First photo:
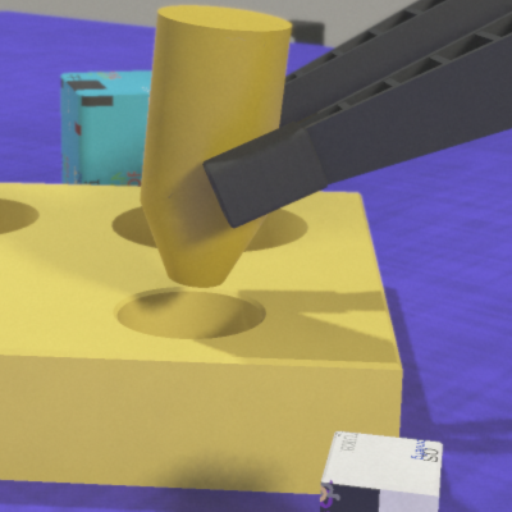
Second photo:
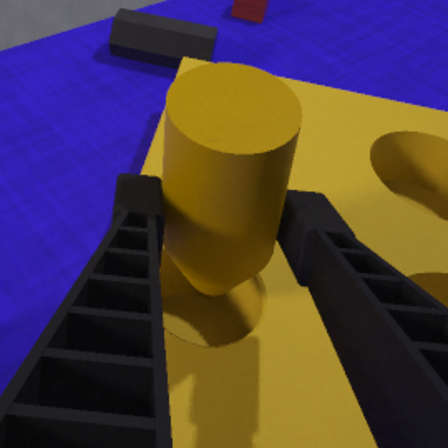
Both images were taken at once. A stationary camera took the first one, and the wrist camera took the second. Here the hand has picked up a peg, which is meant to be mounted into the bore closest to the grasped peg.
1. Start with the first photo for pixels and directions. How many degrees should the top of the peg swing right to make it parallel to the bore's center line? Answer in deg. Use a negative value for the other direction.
-5.3

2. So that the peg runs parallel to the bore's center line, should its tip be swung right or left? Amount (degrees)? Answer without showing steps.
Right, 5.3°

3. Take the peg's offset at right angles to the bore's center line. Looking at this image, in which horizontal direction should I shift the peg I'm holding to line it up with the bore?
To the left.

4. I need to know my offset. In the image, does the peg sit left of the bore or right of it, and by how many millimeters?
Right of it, 1.3 mm

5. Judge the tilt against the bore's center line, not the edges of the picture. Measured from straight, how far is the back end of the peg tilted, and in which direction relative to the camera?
3.3°, toward the camera

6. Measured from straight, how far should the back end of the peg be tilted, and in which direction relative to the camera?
3.3°, away from the camera

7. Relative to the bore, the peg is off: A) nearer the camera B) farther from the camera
B

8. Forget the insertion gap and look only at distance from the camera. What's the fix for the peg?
Move it toward the camera.
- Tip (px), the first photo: [196, 276]
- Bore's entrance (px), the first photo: [189, 311]
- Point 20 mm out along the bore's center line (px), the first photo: [190, 220]
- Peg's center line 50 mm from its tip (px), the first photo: [221, 45]
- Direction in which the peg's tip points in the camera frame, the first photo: [-0.10, 0.95, 0.28]
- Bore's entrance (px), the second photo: [203, 286]
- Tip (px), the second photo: [211, 272]
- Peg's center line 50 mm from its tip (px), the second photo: [230, 124]
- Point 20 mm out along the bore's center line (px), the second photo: [214, 232]
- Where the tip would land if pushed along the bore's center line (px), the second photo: [207, 291]
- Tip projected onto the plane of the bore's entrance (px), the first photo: [195, 309]
